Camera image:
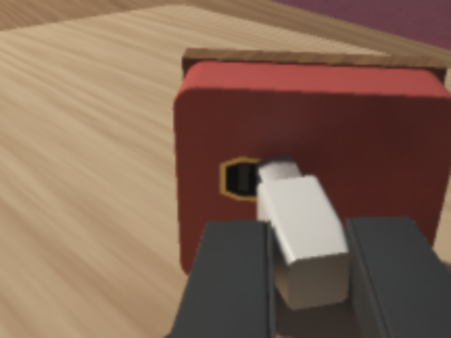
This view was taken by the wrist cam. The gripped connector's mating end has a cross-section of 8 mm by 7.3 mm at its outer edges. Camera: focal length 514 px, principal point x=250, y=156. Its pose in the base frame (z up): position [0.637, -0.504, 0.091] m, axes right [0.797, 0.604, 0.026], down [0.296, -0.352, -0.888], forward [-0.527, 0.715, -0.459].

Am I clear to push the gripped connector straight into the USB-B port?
No. Swing the gripped connector's back end 13° left and 3° to the near side, pivoting on its tip. Twist it 3° clockwise, as seen from its back end. Shift the gripped connector 6.1 mm left and 3.0 mm to the far side. Then push it straight in.
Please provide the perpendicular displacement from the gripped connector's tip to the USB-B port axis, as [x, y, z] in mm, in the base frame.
[-5.1, -3.5, -2.9]
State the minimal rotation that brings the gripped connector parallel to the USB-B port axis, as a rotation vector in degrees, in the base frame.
[-2, -2, -13]
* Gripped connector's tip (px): x=273, y=171
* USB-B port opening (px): x=243, y=179
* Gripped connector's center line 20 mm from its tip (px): x=297, y=230
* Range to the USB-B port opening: 11.0 cm
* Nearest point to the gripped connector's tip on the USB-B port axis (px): x=243, y=182
